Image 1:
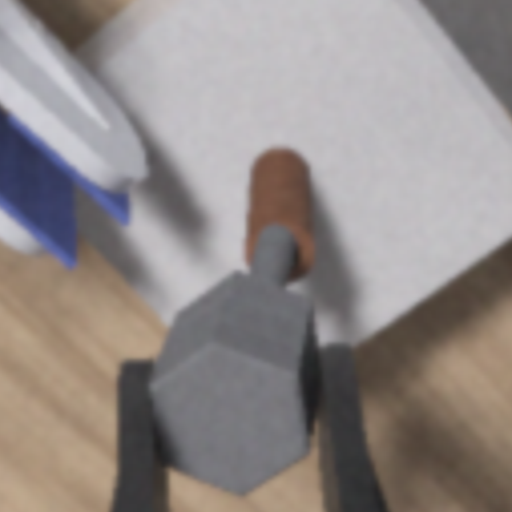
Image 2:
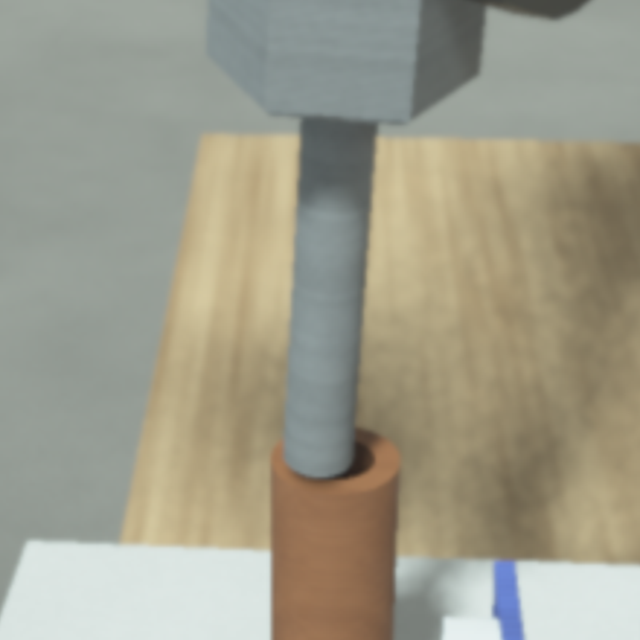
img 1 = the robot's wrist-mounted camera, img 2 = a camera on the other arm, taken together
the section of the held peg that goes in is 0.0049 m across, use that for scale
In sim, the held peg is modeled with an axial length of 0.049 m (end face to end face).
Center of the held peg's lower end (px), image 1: [276, 242]
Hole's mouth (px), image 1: [279, 254]
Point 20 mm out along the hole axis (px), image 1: [278, 323]
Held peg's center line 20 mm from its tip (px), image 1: [260, 304]
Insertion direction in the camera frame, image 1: [0.09, -0.49, 0.87]
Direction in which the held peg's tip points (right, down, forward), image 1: [0.18, -0.45, 0.88]
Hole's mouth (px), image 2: [335, 458]
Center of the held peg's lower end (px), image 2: [318, 455]
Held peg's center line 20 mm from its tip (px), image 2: [333, 208]
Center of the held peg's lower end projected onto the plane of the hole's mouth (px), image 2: [317, 472]
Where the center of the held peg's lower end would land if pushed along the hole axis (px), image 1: [276, 238]
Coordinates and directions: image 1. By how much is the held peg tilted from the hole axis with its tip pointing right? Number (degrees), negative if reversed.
5
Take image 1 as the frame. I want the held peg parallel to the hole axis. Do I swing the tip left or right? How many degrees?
5 deg left
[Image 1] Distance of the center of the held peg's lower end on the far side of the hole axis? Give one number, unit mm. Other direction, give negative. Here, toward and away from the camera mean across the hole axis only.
-2.3
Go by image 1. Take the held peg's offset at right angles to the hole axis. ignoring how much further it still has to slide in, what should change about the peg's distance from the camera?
make it farther
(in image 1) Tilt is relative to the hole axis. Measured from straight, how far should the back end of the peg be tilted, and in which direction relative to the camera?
2°, away from the camera
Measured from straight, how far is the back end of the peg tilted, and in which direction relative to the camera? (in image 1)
2°, toward the camera
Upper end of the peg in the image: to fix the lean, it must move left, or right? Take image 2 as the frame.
left
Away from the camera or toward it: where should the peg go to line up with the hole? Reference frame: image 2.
Away from it
